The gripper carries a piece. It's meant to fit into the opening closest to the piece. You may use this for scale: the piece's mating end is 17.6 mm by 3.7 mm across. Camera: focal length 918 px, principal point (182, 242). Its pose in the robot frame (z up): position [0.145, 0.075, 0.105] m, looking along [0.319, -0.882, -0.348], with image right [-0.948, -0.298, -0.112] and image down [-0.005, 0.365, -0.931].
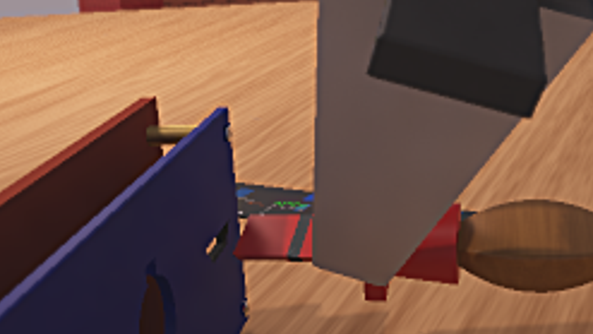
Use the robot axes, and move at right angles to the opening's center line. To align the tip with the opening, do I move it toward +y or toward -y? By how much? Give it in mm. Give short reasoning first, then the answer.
Move toward the bottom of the picture ≈ 0.9 mm, along [0.00, 0.37, -0.93]
Move further from the camera ≈ -2.8 mm, along [0.00, -0.93, -0.37]
y: 0.9 × 0.37 + -2.8 × -0.93 = 2.9 mm
Answer: +y, 2.9 mm
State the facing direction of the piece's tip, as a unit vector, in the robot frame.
[1.00, -0.02, 0.00]
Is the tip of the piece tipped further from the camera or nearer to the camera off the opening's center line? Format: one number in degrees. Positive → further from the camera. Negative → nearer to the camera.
1
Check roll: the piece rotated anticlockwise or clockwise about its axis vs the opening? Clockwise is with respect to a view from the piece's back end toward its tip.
anticlockwise
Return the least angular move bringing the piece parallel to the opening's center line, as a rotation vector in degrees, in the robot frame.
[0, 0, 1]
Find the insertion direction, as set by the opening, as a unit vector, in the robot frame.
[1.00, 0.00, 0.00]
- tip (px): (242, 240)
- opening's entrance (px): (219, 244)
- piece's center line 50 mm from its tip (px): (459, 243)
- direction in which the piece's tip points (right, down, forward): [-0.94, -0.01, 0.34]
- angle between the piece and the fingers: 70°
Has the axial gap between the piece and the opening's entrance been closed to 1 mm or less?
no
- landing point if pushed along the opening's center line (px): (222, 240)
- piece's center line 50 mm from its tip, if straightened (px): (459, 241)
